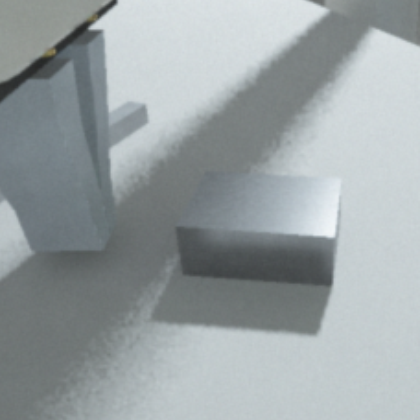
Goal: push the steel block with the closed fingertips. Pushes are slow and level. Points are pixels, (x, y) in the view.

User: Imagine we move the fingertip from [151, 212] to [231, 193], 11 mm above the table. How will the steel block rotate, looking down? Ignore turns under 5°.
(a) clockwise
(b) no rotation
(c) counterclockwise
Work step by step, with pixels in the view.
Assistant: In the view, it goes mostly right.
The center of mass is at [265, 224].
The push's line passes above the center of mass.
Pushing right, above the center of mass, turns it clockwise.
Answer: a
